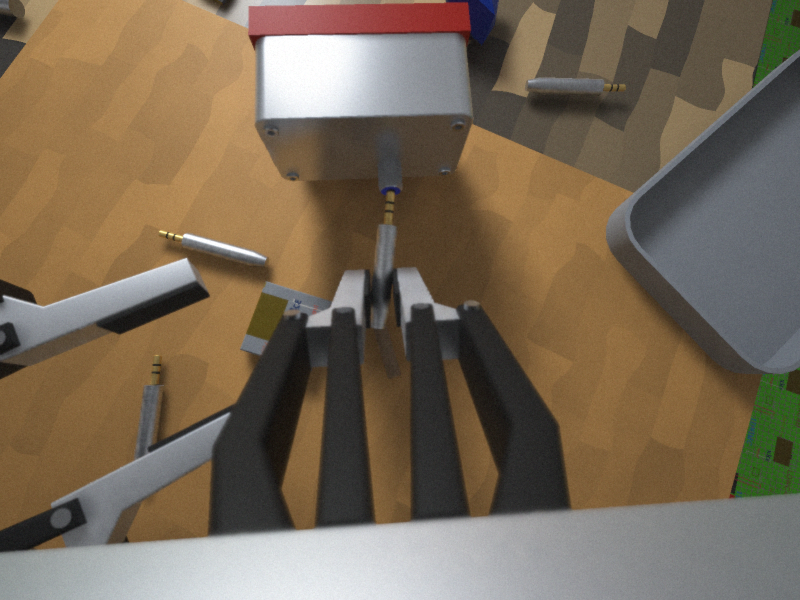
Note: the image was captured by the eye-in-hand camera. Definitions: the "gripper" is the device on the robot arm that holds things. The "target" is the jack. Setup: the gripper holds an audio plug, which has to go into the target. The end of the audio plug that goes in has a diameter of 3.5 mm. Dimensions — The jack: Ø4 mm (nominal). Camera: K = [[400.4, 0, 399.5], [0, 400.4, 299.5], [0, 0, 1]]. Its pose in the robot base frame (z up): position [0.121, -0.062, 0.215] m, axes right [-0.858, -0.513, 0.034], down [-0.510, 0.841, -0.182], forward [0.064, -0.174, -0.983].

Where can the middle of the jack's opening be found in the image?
(390, 191)
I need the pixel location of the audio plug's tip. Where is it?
(391, 191)
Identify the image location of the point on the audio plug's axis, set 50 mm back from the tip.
(379, 313)
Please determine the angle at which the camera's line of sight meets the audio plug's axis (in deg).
76.9°
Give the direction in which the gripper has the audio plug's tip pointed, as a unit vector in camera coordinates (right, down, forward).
[0.10, -0.99, -0.03]
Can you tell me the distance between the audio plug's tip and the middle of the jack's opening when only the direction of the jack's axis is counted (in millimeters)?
2.3 mm
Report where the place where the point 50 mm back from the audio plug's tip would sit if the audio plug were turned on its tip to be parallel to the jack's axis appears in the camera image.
(397, 313)
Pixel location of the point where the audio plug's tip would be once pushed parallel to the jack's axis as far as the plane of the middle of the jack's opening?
(390, 186)
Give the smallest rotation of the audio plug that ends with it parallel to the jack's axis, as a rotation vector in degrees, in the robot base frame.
[10, 7, 8]
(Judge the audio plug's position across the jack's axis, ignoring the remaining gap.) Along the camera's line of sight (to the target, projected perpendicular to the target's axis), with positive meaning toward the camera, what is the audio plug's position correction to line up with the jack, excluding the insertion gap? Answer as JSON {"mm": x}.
{"mm": -4.1}
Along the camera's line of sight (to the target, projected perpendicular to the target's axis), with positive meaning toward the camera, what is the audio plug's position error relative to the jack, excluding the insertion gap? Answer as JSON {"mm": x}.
{"mm": 4.1}
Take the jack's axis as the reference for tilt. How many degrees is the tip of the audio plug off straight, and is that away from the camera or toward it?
12.3°, toward the camera
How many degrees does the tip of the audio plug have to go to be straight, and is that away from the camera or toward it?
12.3°, away from the camera
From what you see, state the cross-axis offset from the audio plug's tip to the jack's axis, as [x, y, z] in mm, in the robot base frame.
[-0.1, 0.0, -4.1]
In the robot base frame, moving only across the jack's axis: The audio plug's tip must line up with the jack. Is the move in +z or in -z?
-z
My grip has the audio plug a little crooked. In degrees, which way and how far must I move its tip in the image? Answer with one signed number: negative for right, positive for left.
8.9°
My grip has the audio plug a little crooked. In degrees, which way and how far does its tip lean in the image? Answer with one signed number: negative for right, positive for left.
-8.9°
